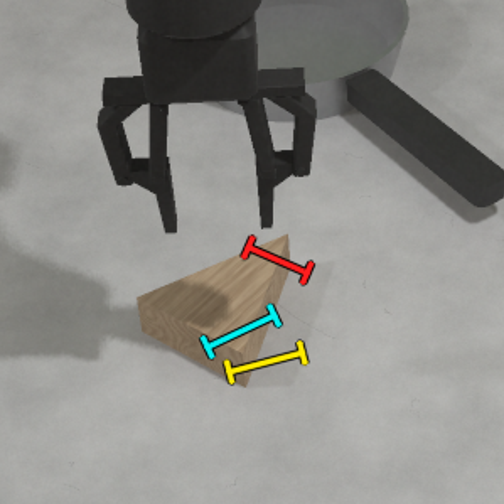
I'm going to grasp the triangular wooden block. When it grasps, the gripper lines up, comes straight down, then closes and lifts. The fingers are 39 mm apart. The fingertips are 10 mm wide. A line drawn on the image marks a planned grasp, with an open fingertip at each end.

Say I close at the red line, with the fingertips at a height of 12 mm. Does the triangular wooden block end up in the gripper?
Yes.
